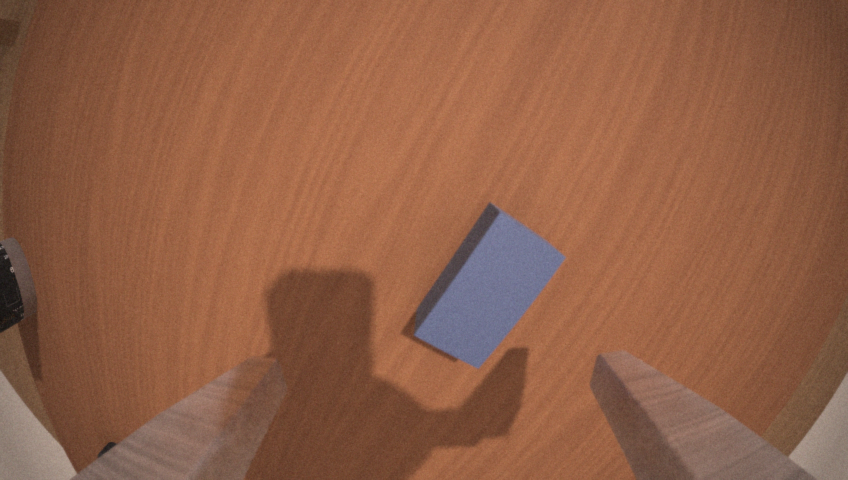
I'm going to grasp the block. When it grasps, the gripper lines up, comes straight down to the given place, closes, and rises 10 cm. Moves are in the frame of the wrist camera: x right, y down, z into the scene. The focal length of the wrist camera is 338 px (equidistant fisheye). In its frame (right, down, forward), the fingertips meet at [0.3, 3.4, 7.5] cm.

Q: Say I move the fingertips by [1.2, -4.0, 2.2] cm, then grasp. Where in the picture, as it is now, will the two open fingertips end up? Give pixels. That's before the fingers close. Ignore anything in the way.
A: [342, 221] and [598, 217]

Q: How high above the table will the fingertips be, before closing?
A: 0.8 cm

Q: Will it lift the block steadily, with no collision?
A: No.
